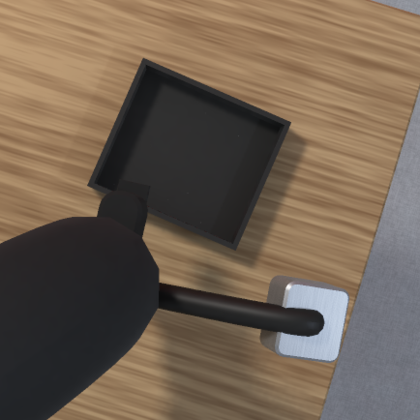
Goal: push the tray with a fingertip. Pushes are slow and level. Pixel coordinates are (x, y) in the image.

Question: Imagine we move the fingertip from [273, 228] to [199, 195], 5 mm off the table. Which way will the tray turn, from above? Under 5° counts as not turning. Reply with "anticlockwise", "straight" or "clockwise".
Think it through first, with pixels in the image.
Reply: In the image, it goes mostly left.
The center of mass is at [188, 155].
The push's line passes below the center of mass.
Pushing left, below the center of mass, turns it clockwise.
Answer: clockwise
